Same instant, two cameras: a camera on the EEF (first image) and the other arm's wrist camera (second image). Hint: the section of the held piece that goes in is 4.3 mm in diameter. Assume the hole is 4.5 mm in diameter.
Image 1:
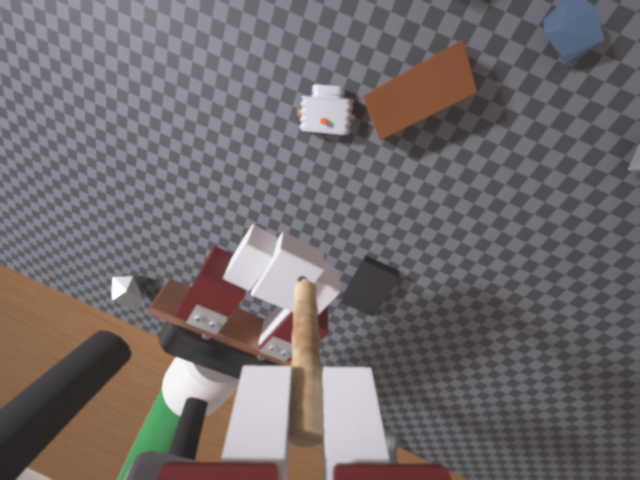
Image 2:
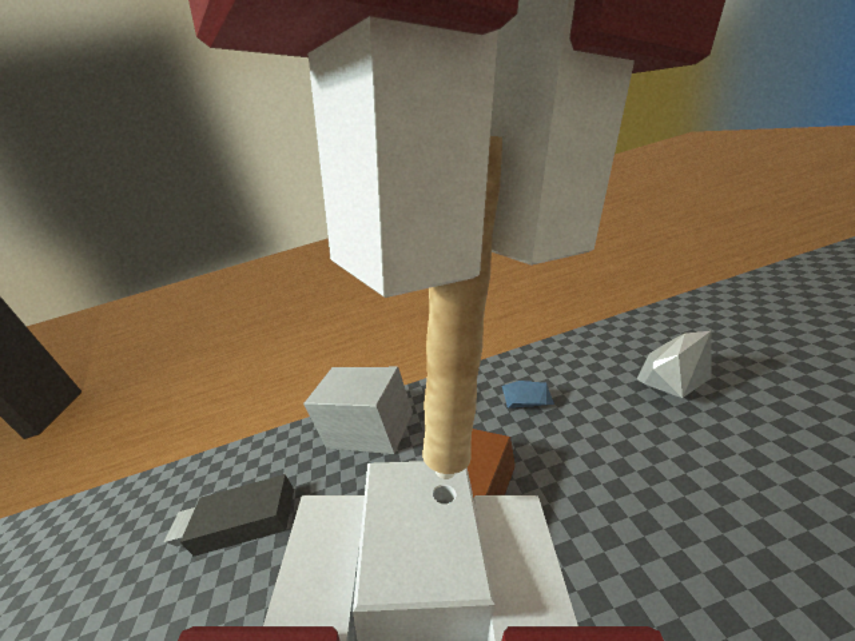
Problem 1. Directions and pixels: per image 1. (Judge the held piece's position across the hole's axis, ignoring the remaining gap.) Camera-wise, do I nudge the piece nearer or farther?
farther

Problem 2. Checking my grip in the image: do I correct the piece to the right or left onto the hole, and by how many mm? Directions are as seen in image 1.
Left, 1 mm

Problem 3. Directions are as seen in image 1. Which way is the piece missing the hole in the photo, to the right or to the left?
It's missing it to the right.
